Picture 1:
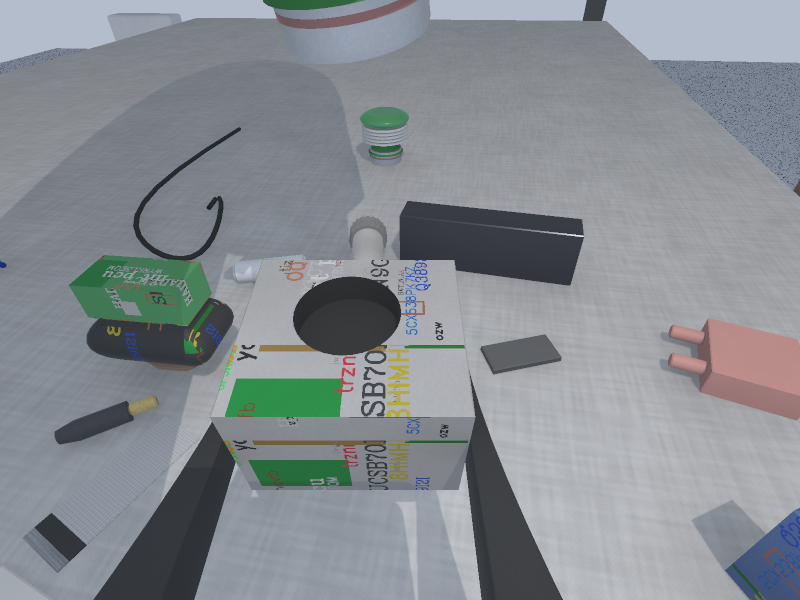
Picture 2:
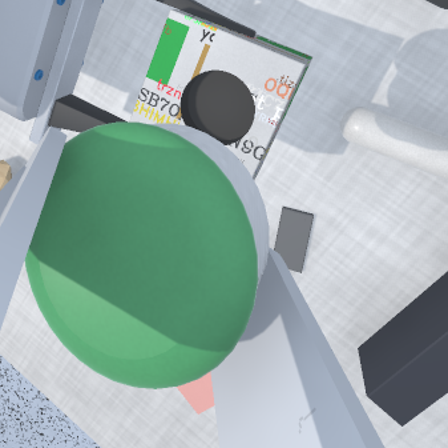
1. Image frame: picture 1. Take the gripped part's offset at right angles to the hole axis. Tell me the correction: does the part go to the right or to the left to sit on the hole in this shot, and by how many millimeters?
To the left, 7.9 millimeters
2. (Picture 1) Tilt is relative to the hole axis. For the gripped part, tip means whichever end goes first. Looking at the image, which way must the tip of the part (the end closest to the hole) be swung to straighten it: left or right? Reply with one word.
left
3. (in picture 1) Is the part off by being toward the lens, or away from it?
Away from the lens, 14.9 mm.
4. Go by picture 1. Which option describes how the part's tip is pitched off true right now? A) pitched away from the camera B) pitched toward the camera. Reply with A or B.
A
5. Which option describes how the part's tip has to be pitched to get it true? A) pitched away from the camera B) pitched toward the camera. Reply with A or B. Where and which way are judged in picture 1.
B
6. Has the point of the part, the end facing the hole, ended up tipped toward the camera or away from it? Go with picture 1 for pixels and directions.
Away from it
